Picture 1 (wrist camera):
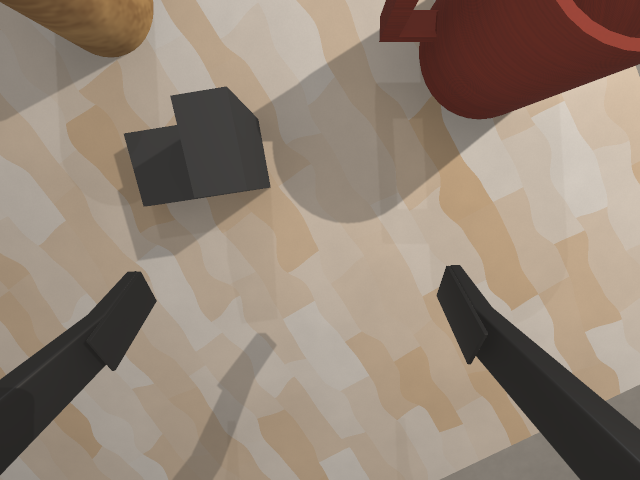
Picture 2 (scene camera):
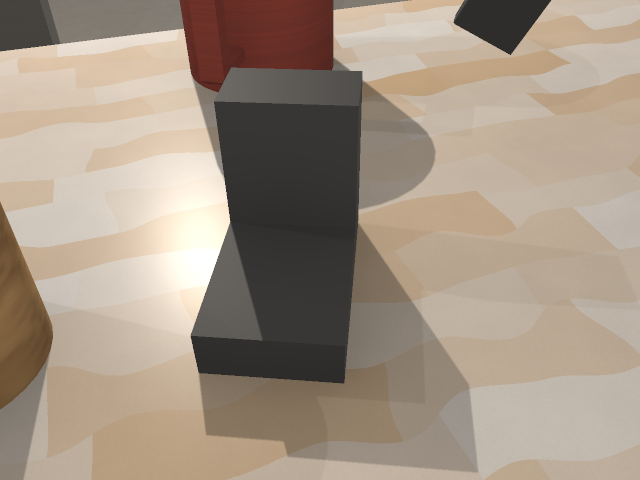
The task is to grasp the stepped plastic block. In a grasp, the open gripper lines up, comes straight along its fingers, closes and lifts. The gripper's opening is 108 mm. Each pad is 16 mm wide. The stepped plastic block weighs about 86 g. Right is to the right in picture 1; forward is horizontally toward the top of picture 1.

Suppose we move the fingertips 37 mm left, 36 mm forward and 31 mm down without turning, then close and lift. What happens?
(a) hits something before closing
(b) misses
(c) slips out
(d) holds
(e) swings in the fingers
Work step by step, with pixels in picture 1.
Open fingertips: [98, 187] and [337, 182]
Their height above the table: 57 mm
Way in: clear.
The fingers overlap it by 6 mm from their tips.
Width at the pads: 24 mm
Once gripped, the pads press on it head-on.
Weight: about 86 g
Center of mass: [212, 157]
The pads can hold that.
Answer: d
